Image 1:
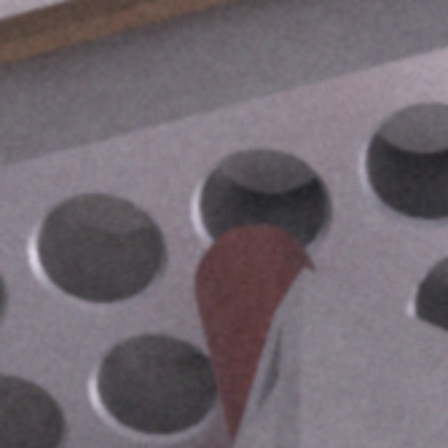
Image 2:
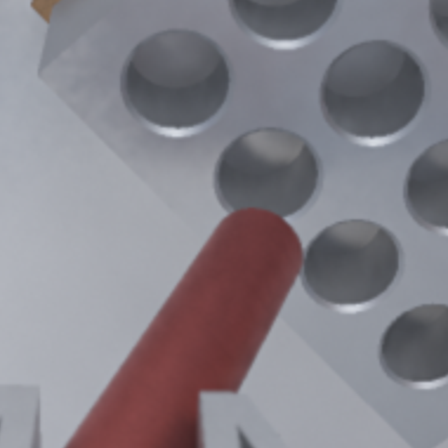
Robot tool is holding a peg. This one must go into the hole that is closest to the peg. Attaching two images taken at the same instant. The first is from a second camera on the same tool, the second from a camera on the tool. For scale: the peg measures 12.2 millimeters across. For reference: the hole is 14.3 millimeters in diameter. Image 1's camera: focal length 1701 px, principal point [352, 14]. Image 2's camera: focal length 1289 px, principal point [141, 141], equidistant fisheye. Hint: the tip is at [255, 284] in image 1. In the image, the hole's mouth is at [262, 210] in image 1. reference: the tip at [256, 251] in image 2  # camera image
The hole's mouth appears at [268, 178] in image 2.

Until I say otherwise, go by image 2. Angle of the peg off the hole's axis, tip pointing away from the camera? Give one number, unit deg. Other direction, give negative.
6

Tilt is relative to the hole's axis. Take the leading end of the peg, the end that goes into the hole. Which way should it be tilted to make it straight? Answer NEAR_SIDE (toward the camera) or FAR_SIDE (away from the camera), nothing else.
NEAR_SIDE

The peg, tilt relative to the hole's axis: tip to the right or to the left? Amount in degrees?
Right, 18 degrees

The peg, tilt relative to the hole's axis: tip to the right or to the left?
Right
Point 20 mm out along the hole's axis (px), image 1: [250, 312]
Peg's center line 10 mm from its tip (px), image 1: [266, 314]
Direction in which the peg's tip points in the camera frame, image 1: [-0.16, -0.13, 0.98]
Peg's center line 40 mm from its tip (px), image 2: [157, 417]
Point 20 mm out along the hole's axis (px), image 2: [281, 246]
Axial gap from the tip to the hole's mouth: 19.7 mm
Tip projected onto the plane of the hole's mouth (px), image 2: [246, 184]
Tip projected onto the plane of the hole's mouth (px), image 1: [265, 186]

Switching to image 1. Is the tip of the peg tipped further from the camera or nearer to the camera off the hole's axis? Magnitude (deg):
Further, 17 degrees

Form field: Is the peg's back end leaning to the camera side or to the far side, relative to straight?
The back end leans 17° to the camera side.
